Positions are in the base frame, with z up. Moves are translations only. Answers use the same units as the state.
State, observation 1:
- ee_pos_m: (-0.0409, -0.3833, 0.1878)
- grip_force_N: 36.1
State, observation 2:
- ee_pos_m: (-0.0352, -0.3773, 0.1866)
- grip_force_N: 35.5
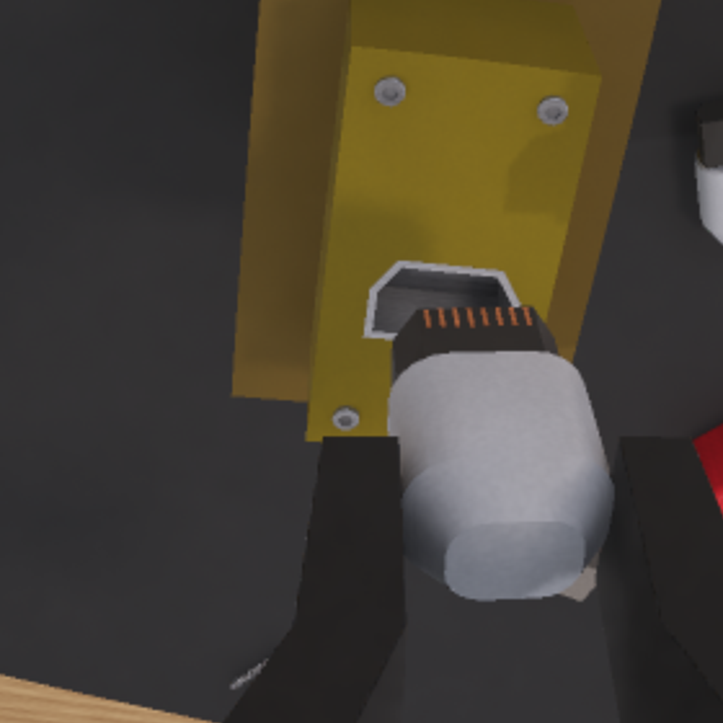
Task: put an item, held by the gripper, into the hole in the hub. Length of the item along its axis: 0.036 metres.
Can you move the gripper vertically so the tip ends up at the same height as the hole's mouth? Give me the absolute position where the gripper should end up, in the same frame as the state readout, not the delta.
(-0.0352, -0.3773, 0.1563)

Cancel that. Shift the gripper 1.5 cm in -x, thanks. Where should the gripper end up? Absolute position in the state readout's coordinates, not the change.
(-0.0502, -0.3773, 0.1866)

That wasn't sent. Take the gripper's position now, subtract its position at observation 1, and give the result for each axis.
(0.0057, 0.0060, -0.0012)
